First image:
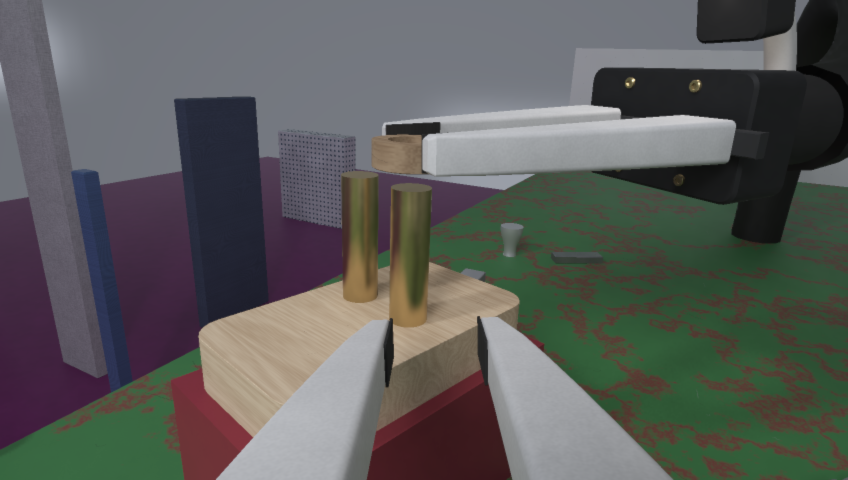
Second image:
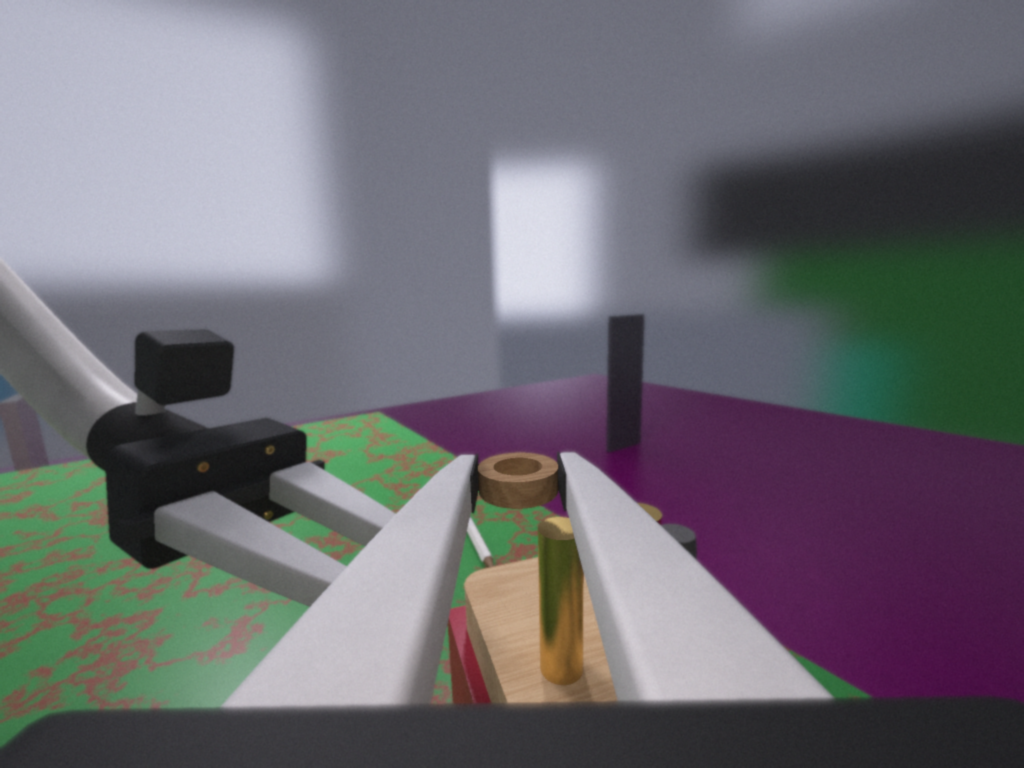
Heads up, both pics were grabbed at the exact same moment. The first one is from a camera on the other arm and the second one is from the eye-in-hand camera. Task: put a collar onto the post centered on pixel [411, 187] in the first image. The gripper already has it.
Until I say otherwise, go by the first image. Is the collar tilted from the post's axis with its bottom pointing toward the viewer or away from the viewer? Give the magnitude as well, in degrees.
0°
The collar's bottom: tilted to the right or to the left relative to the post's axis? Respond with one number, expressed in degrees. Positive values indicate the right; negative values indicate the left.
0
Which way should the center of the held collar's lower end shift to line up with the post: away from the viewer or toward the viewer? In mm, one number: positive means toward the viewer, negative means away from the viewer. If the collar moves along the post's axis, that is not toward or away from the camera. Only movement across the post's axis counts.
-16.0
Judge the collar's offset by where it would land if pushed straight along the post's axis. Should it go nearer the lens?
No
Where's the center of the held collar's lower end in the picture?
(411, 166)
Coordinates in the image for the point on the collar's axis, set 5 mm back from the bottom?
(412, 152)
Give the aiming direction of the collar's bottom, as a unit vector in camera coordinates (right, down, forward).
[-0.04, 0.95, 0.32]
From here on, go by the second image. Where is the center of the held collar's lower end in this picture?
(518, 491)
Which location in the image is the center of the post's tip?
(560, 528)
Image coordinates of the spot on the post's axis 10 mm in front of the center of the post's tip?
(560, 501)
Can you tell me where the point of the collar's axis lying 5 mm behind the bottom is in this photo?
(518, 478)
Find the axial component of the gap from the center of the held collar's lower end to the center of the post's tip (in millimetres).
10.9 mm
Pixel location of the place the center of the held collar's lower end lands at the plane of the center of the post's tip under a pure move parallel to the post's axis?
(519, 519)
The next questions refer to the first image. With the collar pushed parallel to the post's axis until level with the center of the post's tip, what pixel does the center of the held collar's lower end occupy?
(411, 197)
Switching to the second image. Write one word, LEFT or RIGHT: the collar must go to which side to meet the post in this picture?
RIGHT
